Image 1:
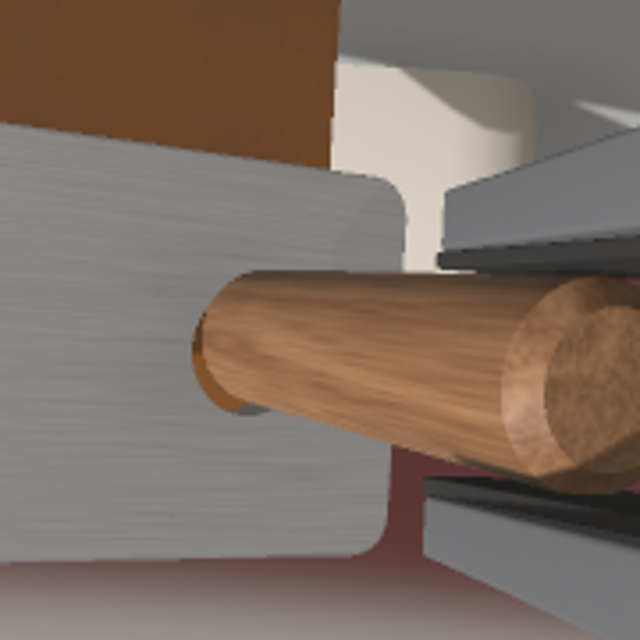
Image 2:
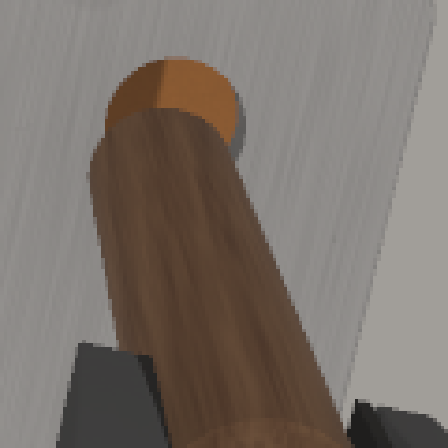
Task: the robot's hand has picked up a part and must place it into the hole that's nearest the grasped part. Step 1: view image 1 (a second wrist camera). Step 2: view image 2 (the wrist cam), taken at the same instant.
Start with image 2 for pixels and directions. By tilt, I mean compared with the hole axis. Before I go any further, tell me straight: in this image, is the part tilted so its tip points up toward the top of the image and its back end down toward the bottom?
Yes
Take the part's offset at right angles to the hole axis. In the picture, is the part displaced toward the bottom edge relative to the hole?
Yes
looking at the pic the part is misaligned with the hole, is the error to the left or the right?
to the left
